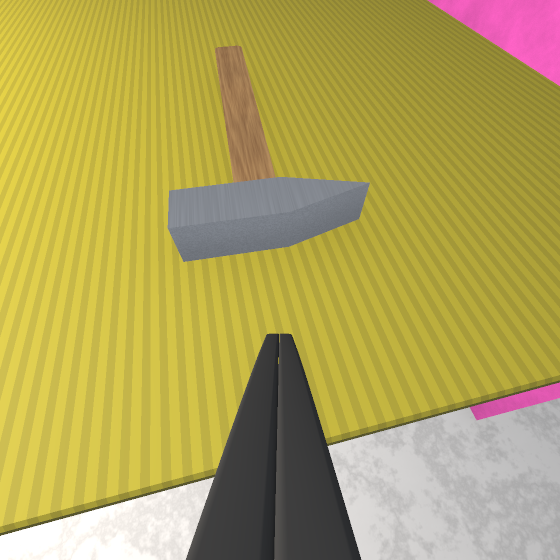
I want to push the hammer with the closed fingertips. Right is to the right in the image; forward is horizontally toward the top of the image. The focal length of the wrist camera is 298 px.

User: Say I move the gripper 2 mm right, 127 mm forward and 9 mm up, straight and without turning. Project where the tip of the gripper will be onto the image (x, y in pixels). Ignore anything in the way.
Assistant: [282, 149]

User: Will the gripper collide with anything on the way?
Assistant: Yes
